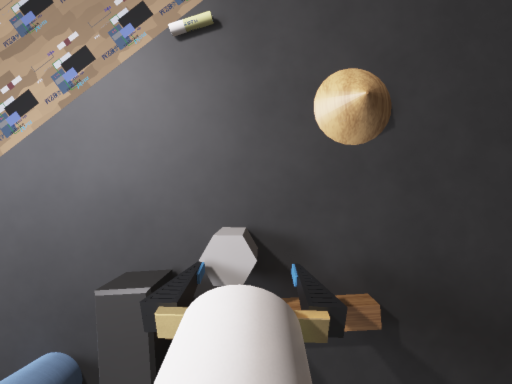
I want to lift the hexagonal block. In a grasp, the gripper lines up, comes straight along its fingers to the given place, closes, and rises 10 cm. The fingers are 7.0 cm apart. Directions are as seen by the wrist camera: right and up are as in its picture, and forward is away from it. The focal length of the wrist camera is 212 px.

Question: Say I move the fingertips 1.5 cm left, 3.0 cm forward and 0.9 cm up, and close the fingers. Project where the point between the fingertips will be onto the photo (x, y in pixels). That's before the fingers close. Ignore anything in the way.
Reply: [233, 247]

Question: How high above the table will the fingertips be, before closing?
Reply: 1.6 cm

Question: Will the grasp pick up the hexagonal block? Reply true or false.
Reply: true

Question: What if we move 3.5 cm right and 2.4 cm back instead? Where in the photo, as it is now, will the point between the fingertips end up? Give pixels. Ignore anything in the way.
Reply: [296, 279]

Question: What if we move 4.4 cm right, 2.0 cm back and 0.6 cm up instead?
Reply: [309, 269]

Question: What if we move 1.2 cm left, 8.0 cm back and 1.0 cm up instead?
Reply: [213, 311]

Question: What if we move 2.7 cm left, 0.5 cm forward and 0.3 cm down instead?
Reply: [215, 269]
